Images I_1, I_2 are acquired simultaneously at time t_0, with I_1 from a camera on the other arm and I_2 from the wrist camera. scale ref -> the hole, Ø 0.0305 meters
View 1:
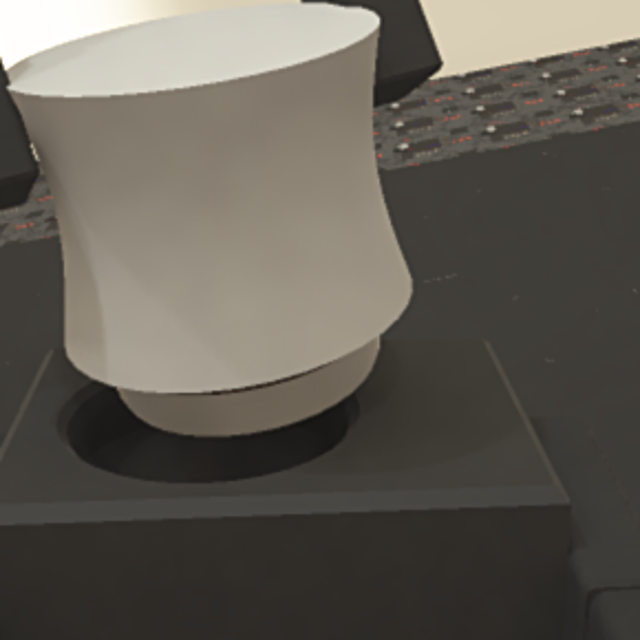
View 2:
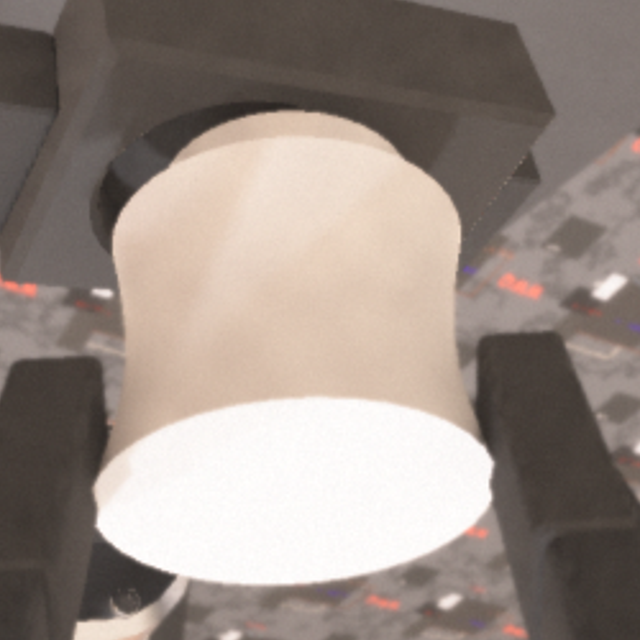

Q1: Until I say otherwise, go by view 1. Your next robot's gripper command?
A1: Swing the held insert's tail end 8 degrees right and 4 degrees away from the camera, pivoting on its leading end. Shift the held insert 5 mm left and 5 mm toward the camera. Then push it straight in.
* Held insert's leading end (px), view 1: (251, 367)
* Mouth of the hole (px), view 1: (210, 409)
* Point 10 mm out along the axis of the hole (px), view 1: (208, 323)
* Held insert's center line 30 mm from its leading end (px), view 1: (205, 112)
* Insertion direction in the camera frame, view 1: [-0.01, 0.97, 0.25]
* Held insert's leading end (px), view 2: (287, 193)
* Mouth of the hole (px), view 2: (232, 198)
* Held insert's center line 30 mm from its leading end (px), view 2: (295, 431)
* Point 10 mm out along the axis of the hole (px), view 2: (247, 267)
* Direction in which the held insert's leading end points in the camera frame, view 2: [-0.10, -0.72, 0.68]
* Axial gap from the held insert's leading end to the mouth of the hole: 3 mm
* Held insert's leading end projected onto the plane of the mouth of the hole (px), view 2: (283, 175)
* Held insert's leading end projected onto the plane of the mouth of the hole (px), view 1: (252, 389)
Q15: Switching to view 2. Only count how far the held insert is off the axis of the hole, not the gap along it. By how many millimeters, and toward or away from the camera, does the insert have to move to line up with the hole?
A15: 2 mm away from the camera.
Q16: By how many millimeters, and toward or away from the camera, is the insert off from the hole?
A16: 2 mm toward the camera.
